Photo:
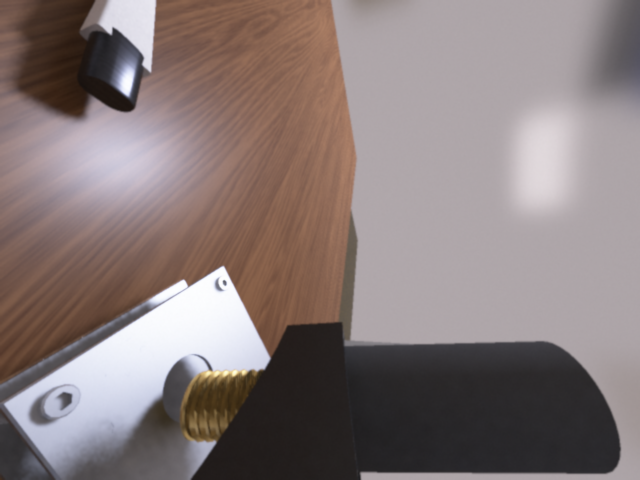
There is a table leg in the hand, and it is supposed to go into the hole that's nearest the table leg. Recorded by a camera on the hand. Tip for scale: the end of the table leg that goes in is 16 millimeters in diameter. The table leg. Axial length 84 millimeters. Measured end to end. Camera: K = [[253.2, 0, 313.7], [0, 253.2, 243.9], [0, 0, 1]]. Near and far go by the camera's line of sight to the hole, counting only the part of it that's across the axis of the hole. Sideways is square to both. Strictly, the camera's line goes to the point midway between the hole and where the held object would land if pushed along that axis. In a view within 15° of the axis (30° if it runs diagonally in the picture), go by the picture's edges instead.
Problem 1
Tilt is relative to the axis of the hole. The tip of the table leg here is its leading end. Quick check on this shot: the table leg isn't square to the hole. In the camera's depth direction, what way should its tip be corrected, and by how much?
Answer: Away from the camera, 17.4°
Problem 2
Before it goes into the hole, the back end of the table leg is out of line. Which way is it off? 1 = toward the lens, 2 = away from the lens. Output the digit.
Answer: 2
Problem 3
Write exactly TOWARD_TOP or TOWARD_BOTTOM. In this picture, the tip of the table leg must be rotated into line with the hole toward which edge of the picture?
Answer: TOWARD_BOTTOM
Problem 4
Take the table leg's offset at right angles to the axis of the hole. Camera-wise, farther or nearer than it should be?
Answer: Nearer
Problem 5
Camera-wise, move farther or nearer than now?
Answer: Farther
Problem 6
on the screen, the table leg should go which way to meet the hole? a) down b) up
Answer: b
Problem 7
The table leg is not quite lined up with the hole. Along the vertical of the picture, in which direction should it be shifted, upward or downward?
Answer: Upward
